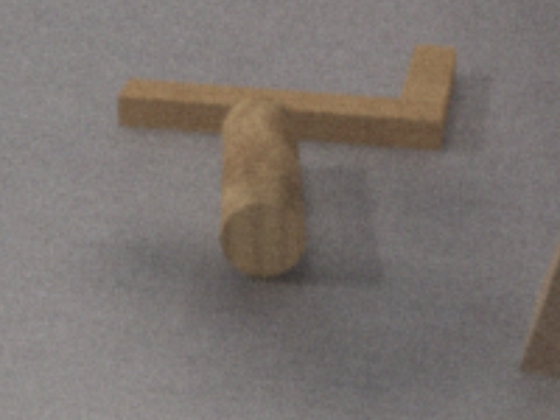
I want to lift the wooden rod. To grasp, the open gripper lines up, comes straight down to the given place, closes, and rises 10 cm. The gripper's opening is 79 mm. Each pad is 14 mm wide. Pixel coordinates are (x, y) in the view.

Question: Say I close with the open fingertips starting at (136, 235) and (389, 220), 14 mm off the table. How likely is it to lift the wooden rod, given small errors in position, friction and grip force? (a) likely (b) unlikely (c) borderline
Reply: c
